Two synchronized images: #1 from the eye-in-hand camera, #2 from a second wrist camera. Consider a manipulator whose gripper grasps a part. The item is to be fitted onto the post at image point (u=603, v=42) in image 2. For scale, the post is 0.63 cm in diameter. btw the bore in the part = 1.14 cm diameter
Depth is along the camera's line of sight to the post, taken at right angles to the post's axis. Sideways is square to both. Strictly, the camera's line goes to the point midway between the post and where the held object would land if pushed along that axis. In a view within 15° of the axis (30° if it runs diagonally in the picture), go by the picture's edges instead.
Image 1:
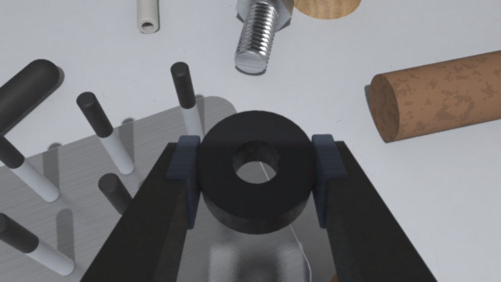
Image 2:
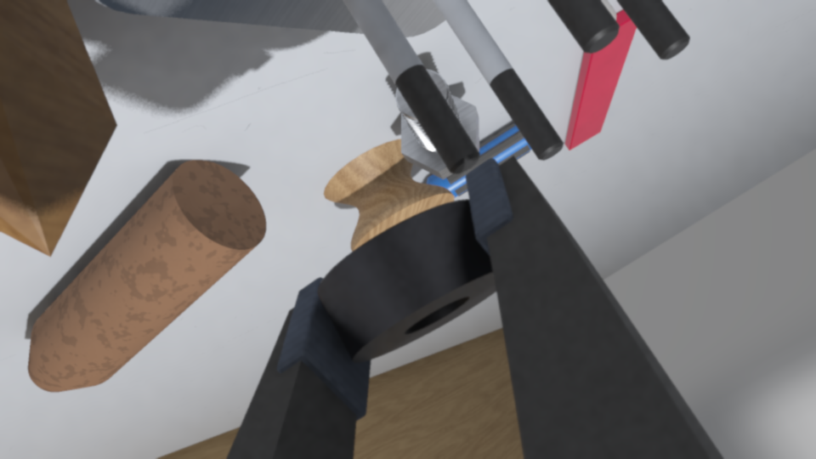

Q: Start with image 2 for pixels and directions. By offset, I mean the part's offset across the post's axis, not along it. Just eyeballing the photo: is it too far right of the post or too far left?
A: It's too far left.
